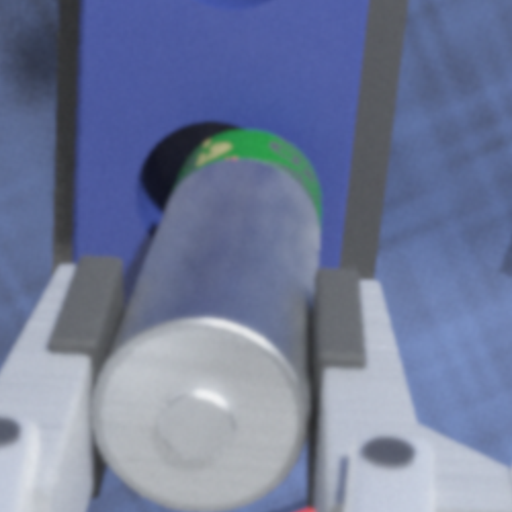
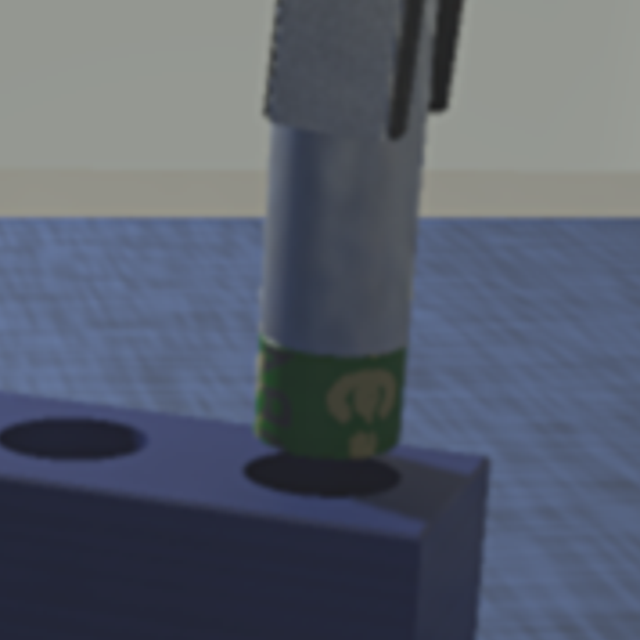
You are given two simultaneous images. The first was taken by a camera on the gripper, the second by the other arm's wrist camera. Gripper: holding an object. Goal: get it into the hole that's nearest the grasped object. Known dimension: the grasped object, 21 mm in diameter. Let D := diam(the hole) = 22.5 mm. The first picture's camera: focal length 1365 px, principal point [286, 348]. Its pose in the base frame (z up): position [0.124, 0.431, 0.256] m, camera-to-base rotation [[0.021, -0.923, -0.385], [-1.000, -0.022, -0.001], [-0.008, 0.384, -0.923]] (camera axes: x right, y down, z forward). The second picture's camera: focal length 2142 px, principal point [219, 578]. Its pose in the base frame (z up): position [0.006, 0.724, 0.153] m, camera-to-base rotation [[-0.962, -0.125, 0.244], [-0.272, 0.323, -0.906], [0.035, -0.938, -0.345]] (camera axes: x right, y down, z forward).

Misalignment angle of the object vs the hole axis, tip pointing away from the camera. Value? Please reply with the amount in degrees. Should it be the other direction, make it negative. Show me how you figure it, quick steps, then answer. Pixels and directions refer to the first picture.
Tip at [248, 200]
50 mm back along its center line: [217, 339]
If it were straight, that would be at [233, 330]
The difference has a component of 10.9 px away from the camera
At about 8.45 px/mm, that's 10.9 / 8.45 = 1.3 mm
Its back end leans asin(1.3 / 50) = 1° that way, so its tip points toward the camera
Answer: -1
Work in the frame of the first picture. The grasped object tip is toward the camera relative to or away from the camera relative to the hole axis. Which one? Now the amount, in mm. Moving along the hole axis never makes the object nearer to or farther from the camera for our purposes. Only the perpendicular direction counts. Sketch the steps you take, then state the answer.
The first picture: tip at [248, 200], hole at [212, 196]
The second picture: tip at [327, 436], hole at [322, 473]
Let g be the gap along the axis, d the offset away from the first picture's camera, and s the offset to the right in the first picture
s ≈ 5.2 mm
In the first picture it looks -0.6 mm out along the axis: 0.29 g + 0.96 d - 0.04 s = -0.6
In the second picture it looks 5.3 mm out along the axis: 0.95 g - 0.11 d + 0.28 s = 5.3
Solving: g = 3.9 mm, d = -1.6 mm
Answer: Toward, 1.6 mm
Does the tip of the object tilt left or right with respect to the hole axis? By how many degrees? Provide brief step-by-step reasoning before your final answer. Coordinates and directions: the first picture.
Tip at [248, 200]
50 mm back along its center line: [217, 339]
If it were straight, that would be at [233, 330]
The difference has a component of 14.3 px left
At about 9.13 px/mm, that's 14.3 / 9.13 = 1.6 mm
Its back end leans asin(1.6 / 50) = 2° that way, so its tip points right
Answer: Right, 2 degrees
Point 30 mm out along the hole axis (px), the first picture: [198, 264]
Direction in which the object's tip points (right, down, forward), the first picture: [0.04, -0.40, 0.91]
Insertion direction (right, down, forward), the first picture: [0.01, -0.38, 0.92]
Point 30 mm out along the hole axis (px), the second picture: [333, 261]
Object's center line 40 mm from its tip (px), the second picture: [346, 154]
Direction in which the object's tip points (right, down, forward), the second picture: [-0.05, 0.92, 0.38]
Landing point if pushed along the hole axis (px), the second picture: [325, 462]
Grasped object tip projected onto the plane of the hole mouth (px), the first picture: [249, 193]
